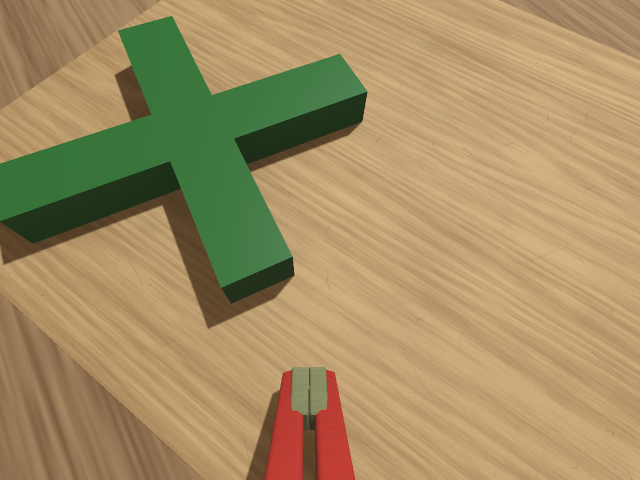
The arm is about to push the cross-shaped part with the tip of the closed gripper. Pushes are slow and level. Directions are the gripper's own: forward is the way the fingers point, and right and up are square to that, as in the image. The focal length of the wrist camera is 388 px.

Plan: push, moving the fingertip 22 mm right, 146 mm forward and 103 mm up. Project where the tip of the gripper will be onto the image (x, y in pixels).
(347, 35)

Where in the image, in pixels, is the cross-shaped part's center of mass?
(197, 141)

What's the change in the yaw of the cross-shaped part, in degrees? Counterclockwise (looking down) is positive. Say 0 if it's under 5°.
22

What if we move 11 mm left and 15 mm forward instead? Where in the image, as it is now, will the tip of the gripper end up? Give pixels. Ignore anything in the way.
(281, 344)

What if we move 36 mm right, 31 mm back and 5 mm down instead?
(431, 468)

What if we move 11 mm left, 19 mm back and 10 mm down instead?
(276, 443)

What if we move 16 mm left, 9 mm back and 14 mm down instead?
(264, 423)
